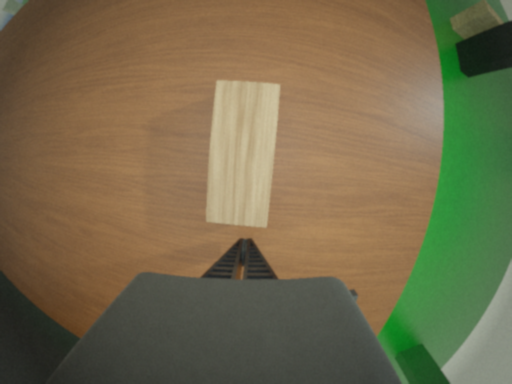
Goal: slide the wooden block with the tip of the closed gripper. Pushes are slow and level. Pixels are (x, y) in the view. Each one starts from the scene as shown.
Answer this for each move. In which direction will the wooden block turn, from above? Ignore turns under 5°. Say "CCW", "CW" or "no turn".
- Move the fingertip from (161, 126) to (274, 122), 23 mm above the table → CW
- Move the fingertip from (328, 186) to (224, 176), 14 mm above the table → CW
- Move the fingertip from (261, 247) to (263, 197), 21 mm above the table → CCW
